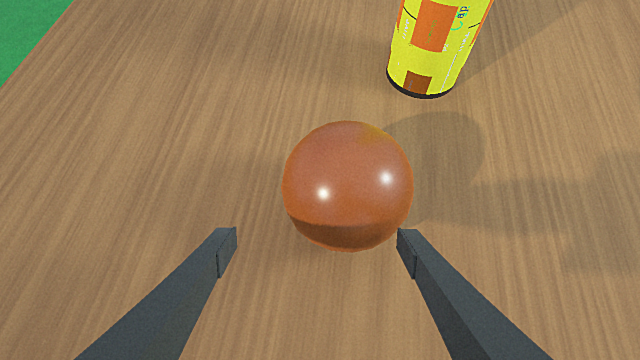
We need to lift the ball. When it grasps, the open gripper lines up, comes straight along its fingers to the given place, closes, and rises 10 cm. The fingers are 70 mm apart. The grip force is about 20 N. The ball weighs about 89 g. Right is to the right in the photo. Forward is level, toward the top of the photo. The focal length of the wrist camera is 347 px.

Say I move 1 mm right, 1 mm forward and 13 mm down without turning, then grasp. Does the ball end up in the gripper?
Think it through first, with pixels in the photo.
Open fingertips: (244, 244) and (392, 245)
Their height above the table: 29 mm
Way in: clear.
The fingers overlap it by 8 mm from their tips.
They only catch its edge, so the first finger pushes it aside.
Answer: No.

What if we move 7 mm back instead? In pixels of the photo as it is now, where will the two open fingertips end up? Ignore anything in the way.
(235, 251) and (398, 252)

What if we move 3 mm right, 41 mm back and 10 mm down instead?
(236, 341) and (410, 342)

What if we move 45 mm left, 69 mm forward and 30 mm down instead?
(185, 148) and (300, 149)

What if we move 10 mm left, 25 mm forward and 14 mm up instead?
(214, 170) and (373, 171)
